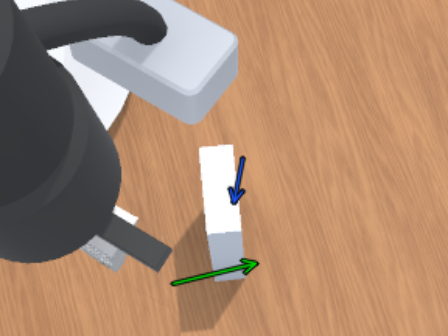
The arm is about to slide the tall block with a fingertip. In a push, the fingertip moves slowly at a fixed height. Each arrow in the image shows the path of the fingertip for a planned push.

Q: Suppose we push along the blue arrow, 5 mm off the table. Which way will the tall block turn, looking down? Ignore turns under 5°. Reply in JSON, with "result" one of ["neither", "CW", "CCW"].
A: {"result": "neither"}

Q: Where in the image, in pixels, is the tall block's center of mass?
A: [223, 215]

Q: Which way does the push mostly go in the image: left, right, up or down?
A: down

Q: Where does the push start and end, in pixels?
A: From [242, 158] to [234, 202]
